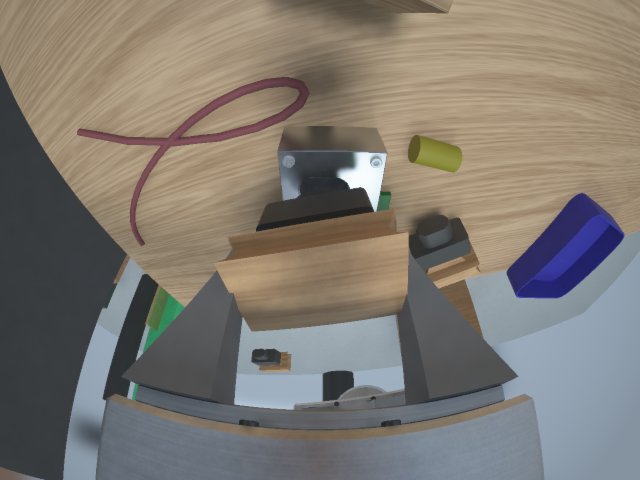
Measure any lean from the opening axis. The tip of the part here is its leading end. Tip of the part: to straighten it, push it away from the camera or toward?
Toward
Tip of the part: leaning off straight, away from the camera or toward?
Away
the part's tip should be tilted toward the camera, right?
yes
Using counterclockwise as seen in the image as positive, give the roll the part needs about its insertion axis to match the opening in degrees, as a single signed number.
-11.0
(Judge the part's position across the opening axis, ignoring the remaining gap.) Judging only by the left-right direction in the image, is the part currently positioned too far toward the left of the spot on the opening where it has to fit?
Yes
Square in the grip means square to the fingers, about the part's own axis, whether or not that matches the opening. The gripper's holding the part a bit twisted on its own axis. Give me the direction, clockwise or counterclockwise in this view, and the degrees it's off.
Counterclockwise, 11.0°
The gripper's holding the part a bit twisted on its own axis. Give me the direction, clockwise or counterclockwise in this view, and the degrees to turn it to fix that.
Clockwise, 11.0°
